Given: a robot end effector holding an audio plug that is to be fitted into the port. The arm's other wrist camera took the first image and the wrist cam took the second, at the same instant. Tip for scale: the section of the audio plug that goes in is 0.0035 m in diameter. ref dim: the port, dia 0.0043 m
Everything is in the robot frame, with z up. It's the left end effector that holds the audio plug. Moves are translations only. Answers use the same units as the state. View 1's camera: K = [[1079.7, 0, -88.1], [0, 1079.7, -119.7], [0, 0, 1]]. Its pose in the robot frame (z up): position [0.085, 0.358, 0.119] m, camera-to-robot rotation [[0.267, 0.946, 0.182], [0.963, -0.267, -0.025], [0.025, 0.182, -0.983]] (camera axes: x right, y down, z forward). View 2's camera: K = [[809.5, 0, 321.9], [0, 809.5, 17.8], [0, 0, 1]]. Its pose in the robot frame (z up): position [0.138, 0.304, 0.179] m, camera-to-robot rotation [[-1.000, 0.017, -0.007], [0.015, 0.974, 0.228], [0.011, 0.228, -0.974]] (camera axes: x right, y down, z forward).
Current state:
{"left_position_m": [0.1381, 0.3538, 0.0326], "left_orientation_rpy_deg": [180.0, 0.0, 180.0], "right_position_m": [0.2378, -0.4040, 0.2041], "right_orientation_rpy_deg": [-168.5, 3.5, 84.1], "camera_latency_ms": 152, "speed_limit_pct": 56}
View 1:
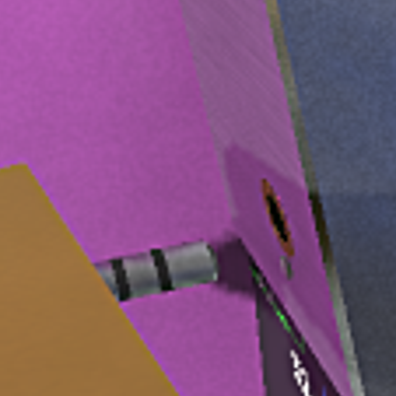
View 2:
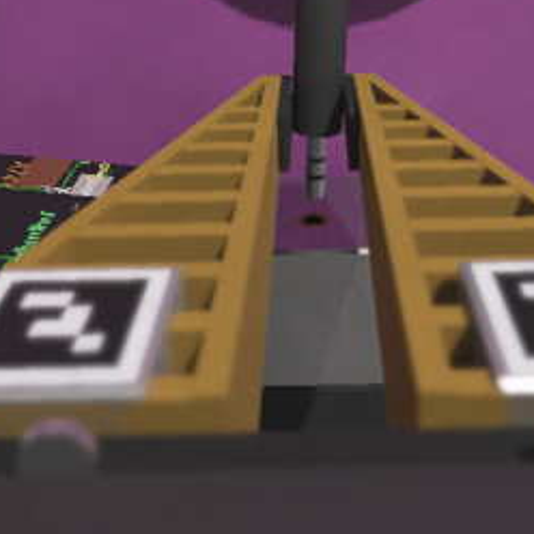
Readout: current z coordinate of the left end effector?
0.0326

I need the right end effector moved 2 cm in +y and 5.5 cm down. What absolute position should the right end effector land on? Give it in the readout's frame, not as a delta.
[0.2378, -0.3840, 0.1491]

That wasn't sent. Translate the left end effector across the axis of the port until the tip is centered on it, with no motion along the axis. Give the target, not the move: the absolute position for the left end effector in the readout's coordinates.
[0.1383, 0.3538, 0.0287]
